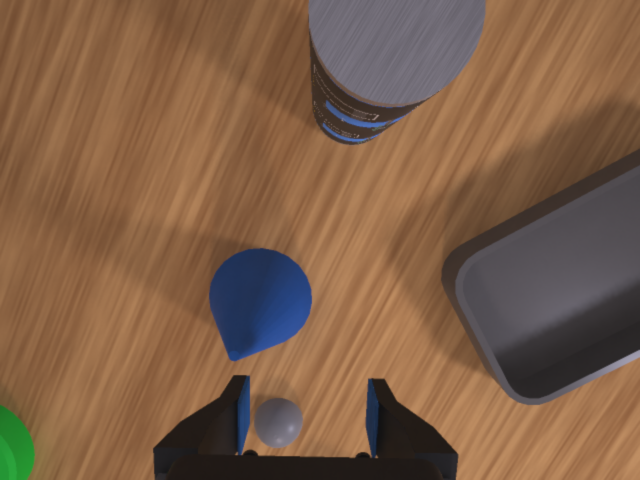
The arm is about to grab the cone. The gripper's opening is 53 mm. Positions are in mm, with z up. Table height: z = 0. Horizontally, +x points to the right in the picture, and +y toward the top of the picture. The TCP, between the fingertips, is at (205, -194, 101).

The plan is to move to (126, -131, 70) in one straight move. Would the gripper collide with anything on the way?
No

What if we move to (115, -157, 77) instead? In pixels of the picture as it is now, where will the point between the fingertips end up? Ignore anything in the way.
(131, 304)

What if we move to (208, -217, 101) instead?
(316, 445)
